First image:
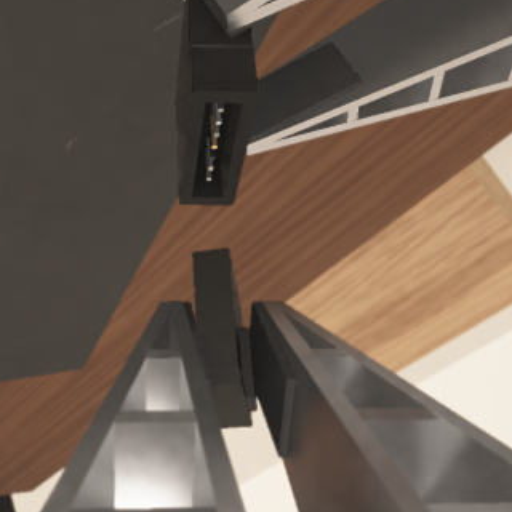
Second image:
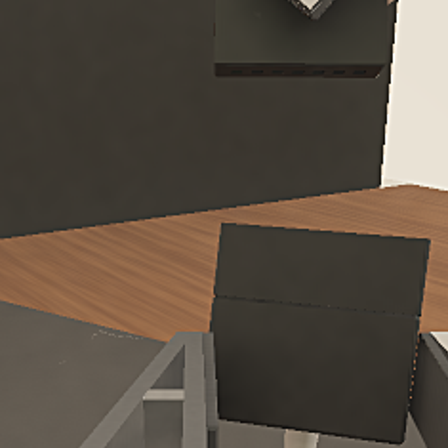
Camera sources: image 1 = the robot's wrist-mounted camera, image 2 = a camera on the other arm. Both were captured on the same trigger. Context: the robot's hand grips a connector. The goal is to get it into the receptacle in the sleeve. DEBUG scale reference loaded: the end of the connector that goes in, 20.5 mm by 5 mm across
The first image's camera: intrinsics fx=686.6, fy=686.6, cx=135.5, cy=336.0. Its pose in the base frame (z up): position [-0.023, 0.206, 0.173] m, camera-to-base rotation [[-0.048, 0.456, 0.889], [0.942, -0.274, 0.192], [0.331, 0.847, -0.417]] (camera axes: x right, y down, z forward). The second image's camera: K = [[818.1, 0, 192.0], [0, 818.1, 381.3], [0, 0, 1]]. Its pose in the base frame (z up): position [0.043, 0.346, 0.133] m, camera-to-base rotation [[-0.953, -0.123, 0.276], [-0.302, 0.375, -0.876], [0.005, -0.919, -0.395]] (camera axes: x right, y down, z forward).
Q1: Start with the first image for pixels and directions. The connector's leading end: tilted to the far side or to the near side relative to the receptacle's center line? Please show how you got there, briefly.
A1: If it were straight, the connector would be seen about 58° from end-on
It's seen about 64° from end-on
Its rear end leans 64 - 58 = 6° to the far side, so its leading end points to the near side
So: Near side

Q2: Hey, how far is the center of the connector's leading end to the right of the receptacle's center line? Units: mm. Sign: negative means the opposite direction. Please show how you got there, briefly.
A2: Leading end at [218, 281], receptacle at [215, 154]
Gap along the axis ≈ 19.4 mm
Pushed straight in, it lands at [212, 179]
Its miss has a component of 4.5 px left
Scale that way ≈ 6.41 px/mm
Offset = 4.5 / 6.41 = 0.7 mm
So: -0.7

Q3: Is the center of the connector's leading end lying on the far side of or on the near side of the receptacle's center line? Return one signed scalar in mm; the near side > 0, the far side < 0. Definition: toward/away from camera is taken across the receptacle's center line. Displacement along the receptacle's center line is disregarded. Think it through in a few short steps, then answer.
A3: The first image: leading end at [218, 281], receptacle at [215, 154]
The second image: leading end at [297, 72], receptacle at [326, 235]
Let g be the gap along the axis, d the offset away from the first image's camera, and s the offset to the right in the first image
s ≈ -0.7 mm
In the first image it looks 18.3 mm out along the axis: 0.74 g + 0.67 d = 18.3
In the second image it looks -5.8 mm across the axis (right is positive): -1.0 d + 0.05 s = -5.8
Solving: g = 19.5 mm, d = 5.8 mm
So: -5.8

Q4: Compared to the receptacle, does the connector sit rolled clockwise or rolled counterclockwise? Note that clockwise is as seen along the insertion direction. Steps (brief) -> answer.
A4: Across its leading end, its midline runs from [202, 283] to [235, 279]
Matched to the receptacle, that would run from [202, 281] to [235, 281]
So it's rolled about 14° counterclockwise
So: Counterclockwise

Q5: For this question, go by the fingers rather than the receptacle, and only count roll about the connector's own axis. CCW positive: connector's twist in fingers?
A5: +14°
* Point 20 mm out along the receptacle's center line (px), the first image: [222, 263]
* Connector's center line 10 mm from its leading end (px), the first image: [223, 344]
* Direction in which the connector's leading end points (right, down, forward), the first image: [-0.02, -0.93, 0.37]
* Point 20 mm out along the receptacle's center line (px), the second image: [346, 69]
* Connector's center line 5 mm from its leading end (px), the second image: [298, 30]
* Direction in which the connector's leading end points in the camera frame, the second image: [-0.01, 1.00, 0.08]
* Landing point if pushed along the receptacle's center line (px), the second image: [279, 231]
